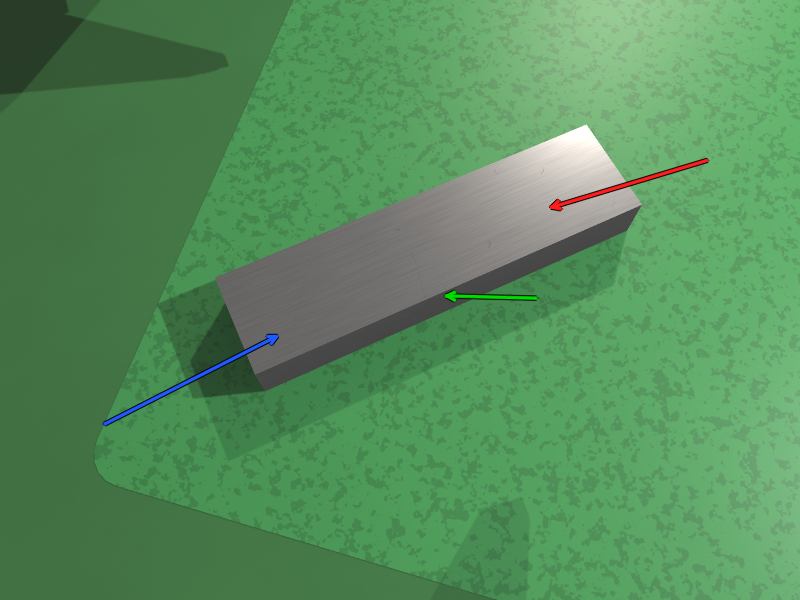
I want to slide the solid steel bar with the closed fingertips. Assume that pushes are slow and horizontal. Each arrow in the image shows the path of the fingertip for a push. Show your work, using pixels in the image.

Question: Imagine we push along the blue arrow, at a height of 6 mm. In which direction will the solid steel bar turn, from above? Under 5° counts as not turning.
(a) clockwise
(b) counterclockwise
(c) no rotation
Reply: Center of mass: (431, 252)
Path: (104, 423) to (276, 336)
The line of the push goes through the center of mass.
That leaves almost no lever to turn it.
Answer: c
